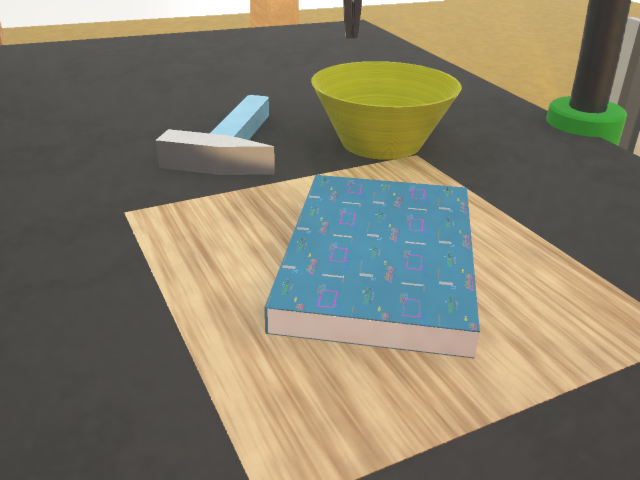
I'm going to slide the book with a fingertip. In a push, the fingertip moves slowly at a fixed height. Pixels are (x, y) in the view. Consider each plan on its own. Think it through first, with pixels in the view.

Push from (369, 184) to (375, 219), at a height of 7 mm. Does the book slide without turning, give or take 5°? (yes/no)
Center of mass: (380, 250)
Looking along the push, its line passes 1 mm left of the center of mass.
That leaves almost no lever to turn it.
Answer: yes

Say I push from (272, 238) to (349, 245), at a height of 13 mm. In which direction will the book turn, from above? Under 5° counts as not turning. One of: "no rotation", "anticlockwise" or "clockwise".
Center of mass: (380, 250)
Looking along the push, its line passes 1 mm right of the center of mass.
That leaves almost no lever to turn it.
Answer: no rotation
